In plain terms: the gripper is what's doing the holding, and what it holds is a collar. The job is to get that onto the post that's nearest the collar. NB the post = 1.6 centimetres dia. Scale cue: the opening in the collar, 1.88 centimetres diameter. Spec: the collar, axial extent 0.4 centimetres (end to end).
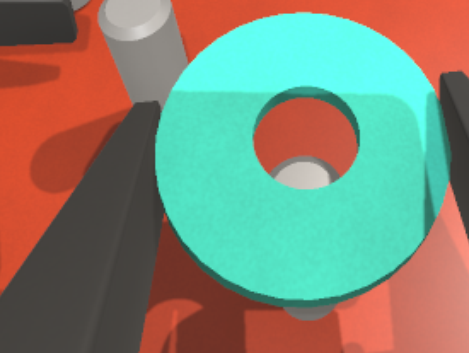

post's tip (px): (302, 194)
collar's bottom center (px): (305, 146)
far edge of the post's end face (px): (299, 161)
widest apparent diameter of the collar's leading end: 289 px
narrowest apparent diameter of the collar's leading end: 281 px
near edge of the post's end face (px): (304, 228)
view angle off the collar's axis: 25 degrees
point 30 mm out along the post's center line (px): (295, 116)
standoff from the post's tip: 8.7 mm
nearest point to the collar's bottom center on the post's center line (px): (300, 174)
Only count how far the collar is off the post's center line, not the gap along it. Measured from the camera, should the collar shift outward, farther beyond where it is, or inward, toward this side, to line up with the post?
Inward
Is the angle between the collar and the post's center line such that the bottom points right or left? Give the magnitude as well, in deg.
left, 6 degrees
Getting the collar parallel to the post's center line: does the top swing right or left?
left
